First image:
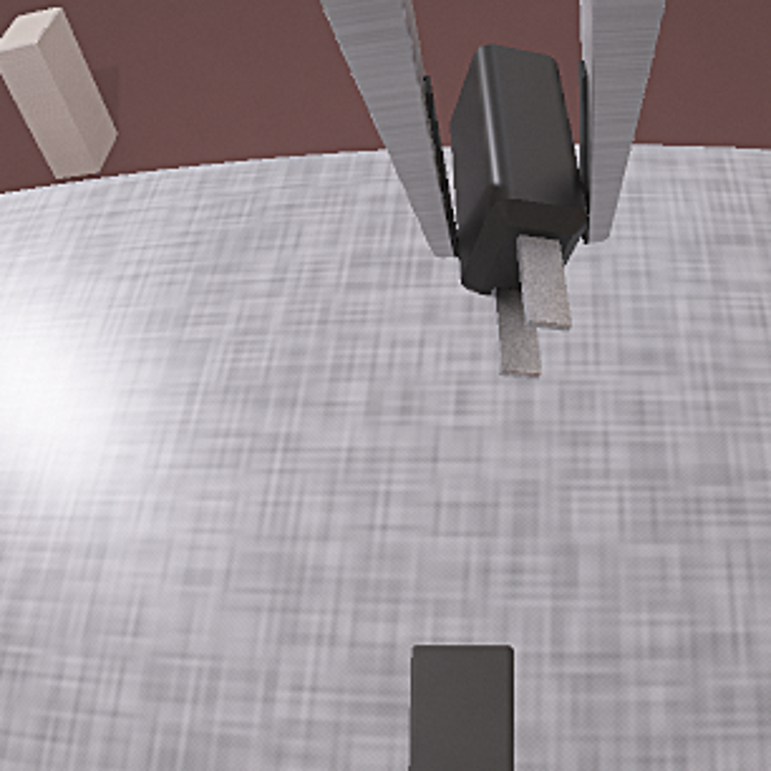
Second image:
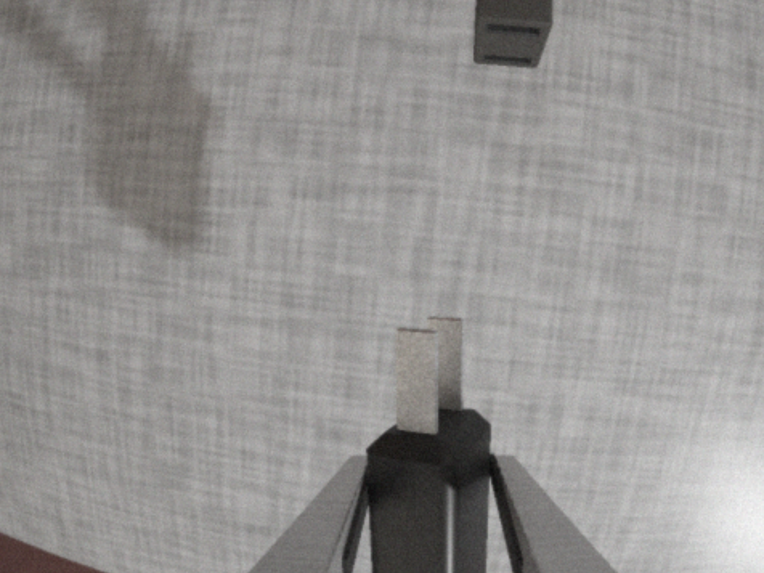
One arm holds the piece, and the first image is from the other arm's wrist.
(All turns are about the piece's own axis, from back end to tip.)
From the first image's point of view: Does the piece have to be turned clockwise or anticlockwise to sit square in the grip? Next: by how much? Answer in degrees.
21° anticlockwise

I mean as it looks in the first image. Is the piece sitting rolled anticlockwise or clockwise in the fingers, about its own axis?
clockwise

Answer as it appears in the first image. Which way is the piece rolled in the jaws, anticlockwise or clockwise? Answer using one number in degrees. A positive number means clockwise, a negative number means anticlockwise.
21

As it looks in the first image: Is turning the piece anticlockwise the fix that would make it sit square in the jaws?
yes
